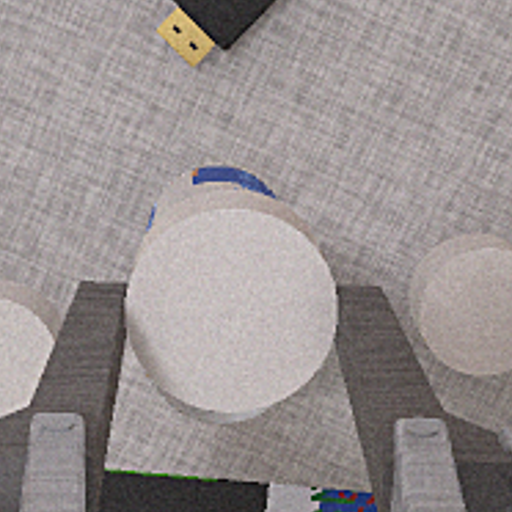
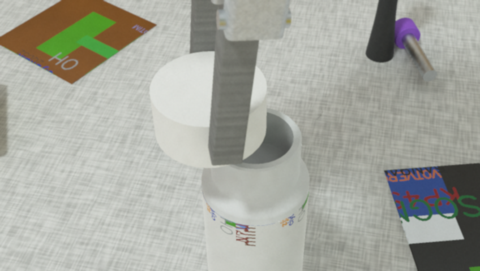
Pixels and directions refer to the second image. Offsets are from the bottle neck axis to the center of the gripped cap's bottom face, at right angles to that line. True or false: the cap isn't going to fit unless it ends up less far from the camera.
False
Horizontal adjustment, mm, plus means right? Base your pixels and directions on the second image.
15.0 mm
